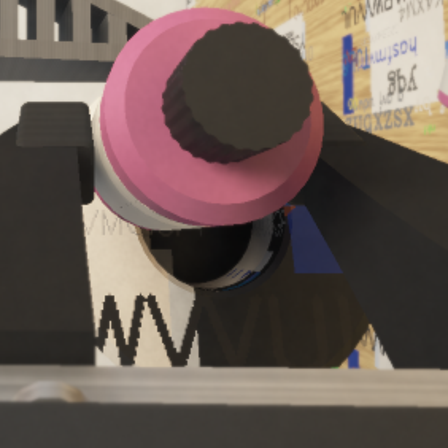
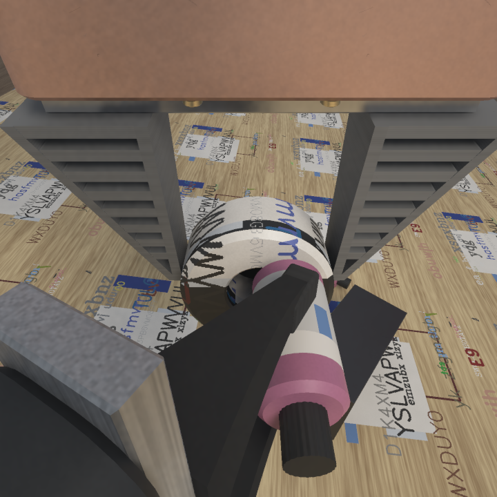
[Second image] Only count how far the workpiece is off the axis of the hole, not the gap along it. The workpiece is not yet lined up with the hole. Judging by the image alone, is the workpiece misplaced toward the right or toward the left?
Toward the right
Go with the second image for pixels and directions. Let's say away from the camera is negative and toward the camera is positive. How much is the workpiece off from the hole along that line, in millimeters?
+9 mm
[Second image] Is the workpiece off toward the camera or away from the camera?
toward the camera
